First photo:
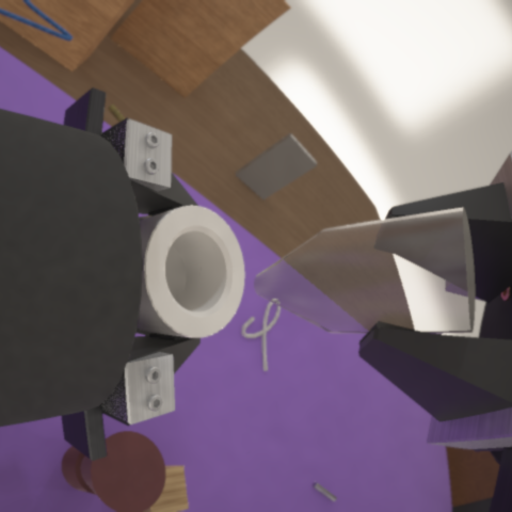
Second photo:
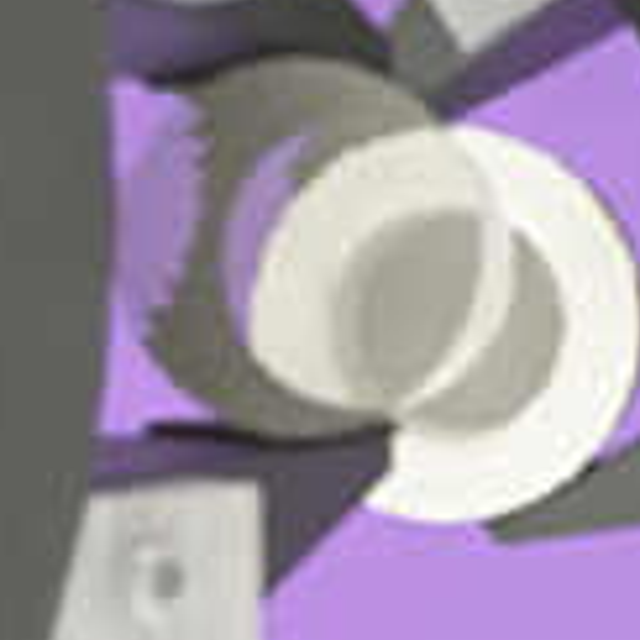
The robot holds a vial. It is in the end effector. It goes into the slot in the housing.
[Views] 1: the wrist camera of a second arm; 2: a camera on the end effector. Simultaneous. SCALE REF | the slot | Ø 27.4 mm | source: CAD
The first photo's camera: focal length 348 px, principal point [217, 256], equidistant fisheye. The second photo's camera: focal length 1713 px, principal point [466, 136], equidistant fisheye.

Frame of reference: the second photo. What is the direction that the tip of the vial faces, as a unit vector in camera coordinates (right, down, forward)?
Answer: [0.09, 0.10, 0.99]
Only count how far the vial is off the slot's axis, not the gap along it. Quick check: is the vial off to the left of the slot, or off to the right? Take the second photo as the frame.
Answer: It's off to the left.
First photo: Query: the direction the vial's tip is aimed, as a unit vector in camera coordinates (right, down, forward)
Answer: [-0.70, 0.09, 0.71]
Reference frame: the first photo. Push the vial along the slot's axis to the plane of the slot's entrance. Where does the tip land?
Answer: [198, 287]
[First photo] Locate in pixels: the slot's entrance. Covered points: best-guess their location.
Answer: [201, 271]
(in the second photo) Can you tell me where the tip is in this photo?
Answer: [401, 268]
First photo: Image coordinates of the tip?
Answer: [260, 284]
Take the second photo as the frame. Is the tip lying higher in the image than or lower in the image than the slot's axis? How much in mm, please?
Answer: 5.5 mm higher
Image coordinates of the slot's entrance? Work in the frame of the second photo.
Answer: [443, 323]
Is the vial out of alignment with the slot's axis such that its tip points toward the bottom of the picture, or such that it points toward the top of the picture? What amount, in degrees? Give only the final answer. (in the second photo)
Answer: 0.0 degrees
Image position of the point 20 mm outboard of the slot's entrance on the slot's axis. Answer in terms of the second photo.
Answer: [423, 324]
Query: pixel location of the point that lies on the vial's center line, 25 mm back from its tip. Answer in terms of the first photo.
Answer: [343, 279]
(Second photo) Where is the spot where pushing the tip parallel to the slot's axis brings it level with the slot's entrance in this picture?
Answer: [430, 274]
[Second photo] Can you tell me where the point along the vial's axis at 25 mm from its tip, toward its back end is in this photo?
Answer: [362, 260]
